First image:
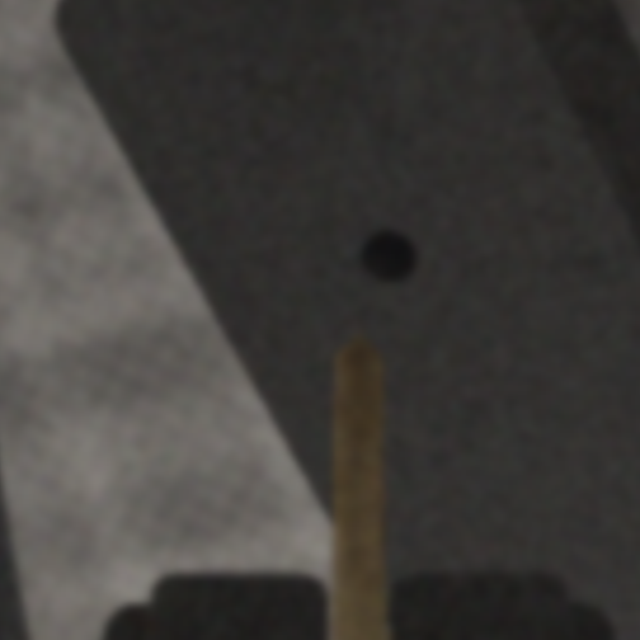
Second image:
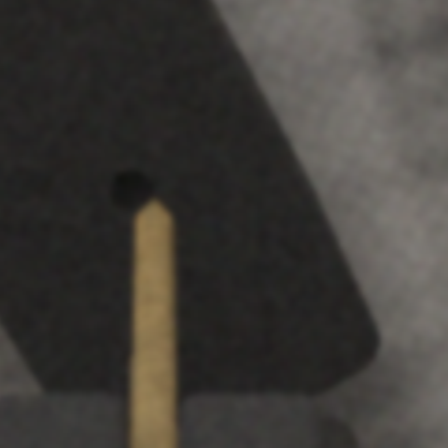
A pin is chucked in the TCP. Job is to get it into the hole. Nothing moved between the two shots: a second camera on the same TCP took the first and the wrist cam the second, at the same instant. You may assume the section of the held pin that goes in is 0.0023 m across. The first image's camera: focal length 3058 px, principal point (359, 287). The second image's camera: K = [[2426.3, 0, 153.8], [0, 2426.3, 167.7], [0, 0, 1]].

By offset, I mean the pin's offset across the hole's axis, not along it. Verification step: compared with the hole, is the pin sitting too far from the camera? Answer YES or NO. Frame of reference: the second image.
NO
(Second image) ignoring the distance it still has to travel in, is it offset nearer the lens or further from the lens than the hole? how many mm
nearer the lens, 2 mm
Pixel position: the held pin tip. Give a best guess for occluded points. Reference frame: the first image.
(359, 336)
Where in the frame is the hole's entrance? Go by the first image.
(388, 257)
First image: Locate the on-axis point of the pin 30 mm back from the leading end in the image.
(359, 633)
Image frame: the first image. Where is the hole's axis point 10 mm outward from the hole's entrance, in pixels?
(366, 335)
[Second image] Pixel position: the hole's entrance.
(130, 190)
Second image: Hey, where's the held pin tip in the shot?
(154, 202)
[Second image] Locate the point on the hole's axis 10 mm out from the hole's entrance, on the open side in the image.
(148, 254)
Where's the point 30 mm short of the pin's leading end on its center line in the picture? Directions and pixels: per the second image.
(154, 437)
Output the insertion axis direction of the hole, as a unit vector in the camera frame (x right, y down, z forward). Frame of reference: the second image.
[-0.12, -0.39, 0.91]
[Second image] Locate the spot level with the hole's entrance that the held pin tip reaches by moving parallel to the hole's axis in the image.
(142, 164)
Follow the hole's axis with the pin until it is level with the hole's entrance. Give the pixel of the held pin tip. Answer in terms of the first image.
(373, 288)
